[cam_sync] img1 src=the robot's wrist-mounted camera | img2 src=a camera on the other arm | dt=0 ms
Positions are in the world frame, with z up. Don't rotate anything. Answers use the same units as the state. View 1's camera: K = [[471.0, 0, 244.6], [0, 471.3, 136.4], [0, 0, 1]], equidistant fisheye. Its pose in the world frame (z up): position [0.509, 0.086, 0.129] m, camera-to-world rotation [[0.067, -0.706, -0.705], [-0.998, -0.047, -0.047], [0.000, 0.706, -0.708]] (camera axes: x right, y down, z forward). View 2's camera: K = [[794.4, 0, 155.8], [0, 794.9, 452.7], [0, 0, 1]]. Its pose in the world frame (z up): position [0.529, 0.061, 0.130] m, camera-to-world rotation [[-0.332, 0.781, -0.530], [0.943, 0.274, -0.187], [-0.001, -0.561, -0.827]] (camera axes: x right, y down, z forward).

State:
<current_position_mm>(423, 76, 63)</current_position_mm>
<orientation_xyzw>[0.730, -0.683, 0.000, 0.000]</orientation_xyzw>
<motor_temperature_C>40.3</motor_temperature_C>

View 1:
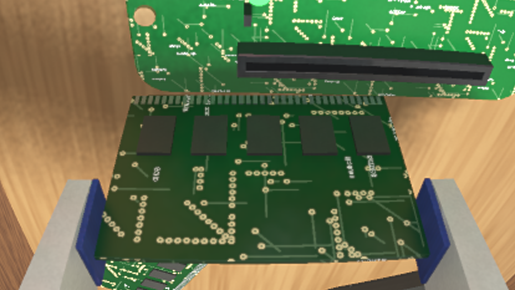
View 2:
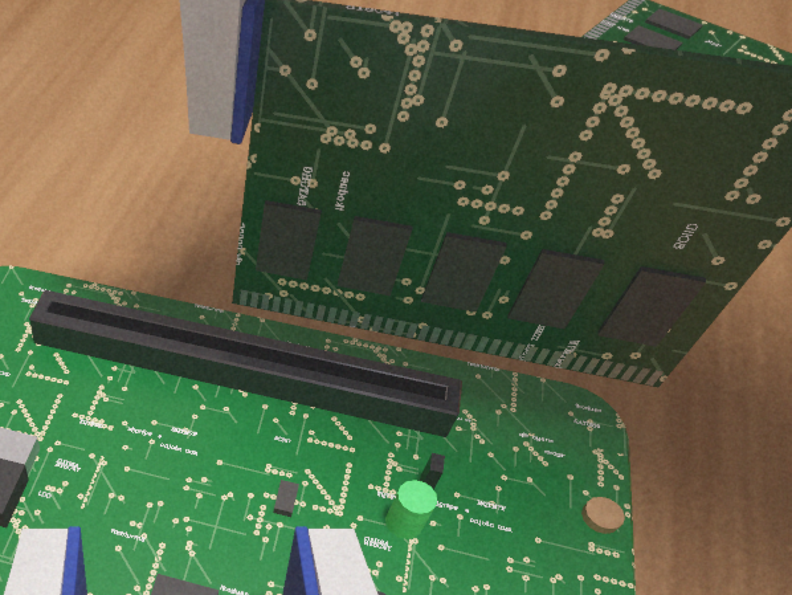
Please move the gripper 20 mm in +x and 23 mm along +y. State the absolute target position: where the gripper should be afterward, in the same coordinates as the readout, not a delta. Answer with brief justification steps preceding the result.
Now at (423, 76, 63)
Move by (20, 23, 0)
x: 423 + 20 = 443
y: 76 + 23 = 99
z: 63 + 0 = 63
So: (443, 99, 63)
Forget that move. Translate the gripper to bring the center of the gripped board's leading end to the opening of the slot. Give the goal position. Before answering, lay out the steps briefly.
Now at (423, 76, 63)
Move by (8, -33, -6)
x: 423 + 8 = 431
y: 76 - 33 = 43
z: 63 - 6 = 57
So: (431, 43, 57)
